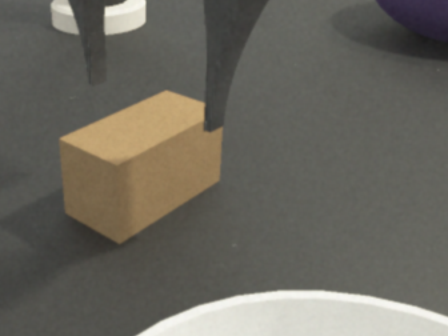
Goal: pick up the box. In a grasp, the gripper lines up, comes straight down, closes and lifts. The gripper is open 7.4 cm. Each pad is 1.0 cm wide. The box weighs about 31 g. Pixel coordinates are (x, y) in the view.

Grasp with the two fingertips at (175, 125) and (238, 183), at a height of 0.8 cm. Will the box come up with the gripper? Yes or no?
No
